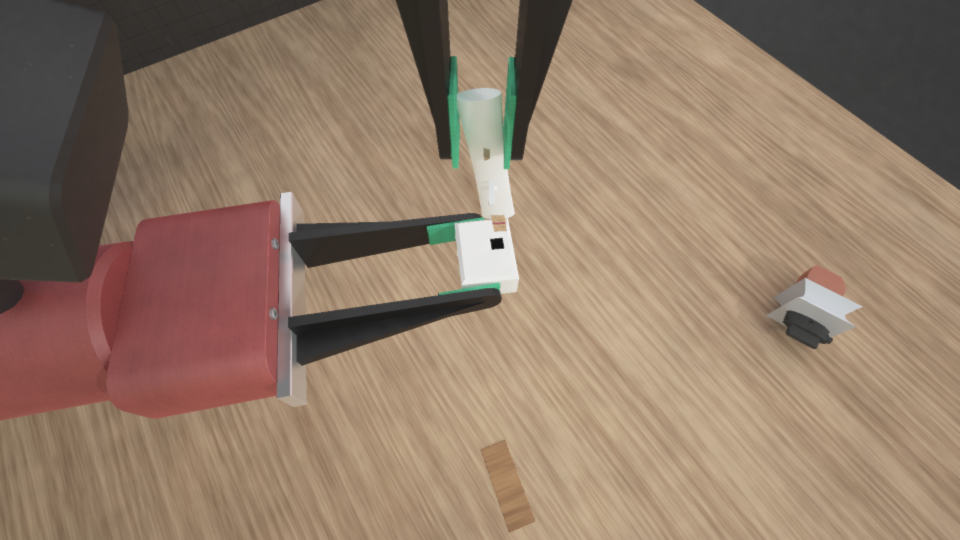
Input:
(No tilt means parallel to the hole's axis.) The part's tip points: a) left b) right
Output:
b
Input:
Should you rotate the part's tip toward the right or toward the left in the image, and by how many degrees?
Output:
Toward the left, 7.4°
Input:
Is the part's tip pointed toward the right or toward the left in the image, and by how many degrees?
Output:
Toward the right, 7.4°
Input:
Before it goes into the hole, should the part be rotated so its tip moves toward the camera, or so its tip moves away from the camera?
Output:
It should be rotated so its tip moves toward the camera.
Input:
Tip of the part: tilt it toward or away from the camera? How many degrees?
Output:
Toward, 4.1°
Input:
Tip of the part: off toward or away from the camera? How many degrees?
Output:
Away, 4.1°
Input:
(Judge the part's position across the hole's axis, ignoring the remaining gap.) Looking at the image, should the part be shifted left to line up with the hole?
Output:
Yes
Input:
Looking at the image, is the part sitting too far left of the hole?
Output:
No
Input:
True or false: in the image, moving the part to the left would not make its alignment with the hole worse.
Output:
True
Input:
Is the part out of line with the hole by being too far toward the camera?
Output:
Yes
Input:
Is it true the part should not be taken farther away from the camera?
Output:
No
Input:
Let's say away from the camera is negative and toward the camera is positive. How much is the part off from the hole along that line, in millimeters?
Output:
+3.5 mm
